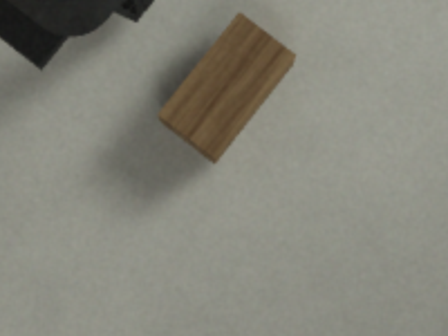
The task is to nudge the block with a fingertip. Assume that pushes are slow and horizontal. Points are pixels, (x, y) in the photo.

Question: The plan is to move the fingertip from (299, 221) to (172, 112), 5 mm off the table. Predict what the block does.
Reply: It slides, and turns clockwise by about 50° (seen from above).
